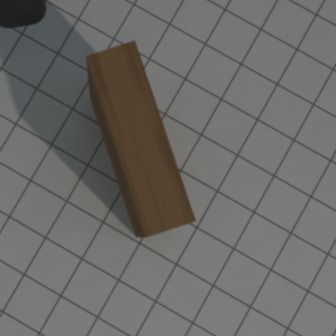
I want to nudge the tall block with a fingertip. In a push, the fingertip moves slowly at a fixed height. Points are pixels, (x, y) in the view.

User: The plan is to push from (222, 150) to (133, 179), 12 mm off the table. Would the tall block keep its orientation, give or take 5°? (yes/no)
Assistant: no
